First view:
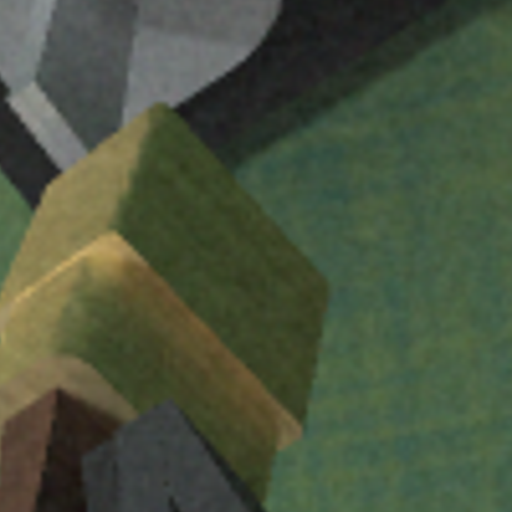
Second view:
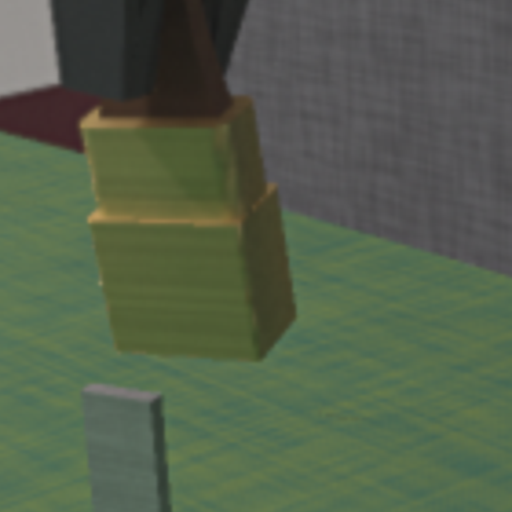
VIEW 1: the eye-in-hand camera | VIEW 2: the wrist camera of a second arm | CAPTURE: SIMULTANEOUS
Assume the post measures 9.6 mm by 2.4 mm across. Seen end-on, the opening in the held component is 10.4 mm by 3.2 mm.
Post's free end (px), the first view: [60, 143]
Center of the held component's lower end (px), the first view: [188, 237]
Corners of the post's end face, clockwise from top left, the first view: [7, 100], [34, 81], [113, 185], [86, 202]
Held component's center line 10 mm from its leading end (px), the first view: [163, 318]
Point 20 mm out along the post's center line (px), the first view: [33, 276]
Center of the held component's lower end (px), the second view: [206, 335]
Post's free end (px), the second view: [120, 392]
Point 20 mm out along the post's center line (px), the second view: [105, 224]
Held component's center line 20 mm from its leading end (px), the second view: [177, 173]
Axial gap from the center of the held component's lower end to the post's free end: 6.3 mm
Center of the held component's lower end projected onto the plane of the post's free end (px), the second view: [210, 386]
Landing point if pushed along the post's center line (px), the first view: [190, 197]

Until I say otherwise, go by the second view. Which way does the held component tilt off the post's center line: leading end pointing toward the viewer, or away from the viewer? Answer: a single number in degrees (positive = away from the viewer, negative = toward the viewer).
7

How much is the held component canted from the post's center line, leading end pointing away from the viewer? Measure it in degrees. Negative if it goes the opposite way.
7

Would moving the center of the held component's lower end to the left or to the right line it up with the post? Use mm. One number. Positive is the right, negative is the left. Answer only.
-10.2

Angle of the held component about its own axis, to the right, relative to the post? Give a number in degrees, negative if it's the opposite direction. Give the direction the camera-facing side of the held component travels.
6

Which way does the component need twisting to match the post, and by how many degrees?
Clockwise, 6°

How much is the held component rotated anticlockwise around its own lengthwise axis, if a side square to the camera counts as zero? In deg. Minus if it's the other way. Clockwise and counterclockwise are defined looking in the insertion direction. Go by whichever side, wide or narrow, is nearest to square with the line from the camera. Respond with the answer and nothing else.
-29

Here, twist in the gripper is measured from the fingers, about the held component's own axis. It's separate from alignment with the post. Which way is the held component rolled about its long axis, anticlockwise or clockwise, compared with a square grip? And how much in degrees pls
6 degrees anticlockwise

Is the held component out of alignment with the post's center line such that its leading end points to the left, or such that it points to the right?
Right

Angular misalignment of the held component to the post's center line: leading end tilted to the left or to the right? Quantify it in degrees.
6 degrees right
